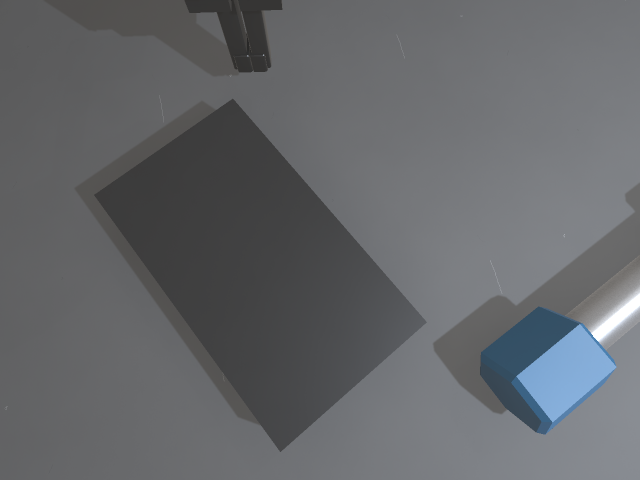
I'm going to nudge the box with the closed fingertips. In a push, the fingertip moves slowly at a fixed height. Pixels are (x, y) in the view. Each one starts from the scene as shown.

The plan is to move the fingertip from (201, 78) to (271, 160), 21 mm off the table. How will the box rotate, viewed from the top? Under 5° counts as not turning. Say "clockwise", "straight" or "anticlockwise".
clockwise

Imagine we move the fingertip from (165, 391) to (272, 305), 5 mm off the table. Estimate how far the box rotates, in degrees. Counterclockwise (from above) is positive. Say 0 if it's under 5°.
21

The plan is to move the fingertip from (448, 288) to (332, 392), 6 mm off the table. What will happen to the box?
It slides, and turns clockwise by about 30° (seen from above).

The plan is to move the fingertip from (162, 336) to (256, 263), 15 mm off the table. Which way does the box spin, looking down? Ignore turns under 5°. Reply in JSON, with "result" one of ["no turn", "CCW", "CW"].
{"result": "no turn"}

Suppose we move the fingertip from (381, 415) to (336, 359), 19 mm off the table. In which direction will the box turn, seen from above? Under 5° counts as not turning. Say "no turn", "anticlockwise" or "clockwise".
no turn

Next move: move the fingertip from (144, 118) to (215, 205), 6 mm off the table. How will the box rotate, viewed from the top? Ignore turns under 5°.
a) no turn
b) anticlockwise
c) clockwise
a

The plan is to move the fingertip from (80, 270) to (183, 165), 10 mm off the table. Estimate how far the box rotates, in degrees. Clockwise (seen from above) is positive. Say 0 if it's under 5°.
28

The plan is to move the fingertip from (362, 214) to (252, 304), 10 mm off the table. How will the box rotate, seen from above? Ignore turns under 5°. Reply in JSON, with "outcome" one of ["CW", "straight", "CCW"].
{"outcome": "CW"}

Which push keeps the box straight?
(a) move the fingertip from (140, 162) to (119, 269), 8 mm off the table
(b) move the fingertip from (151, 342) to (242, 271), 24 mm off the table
(b)

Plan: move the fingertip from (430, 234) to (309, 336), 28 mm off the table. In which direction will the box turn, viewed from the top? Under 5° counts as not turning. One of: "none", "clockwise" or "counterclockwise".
clockwise

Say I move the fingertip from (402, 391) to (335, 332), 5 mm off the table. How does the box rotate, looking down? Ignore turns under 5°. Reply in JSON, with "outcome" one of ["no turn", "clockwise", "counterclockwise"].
{"outcome": "no turn"}

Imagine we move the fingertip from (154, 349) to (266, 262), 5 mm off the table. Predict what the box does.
It slides along with almost no turn.
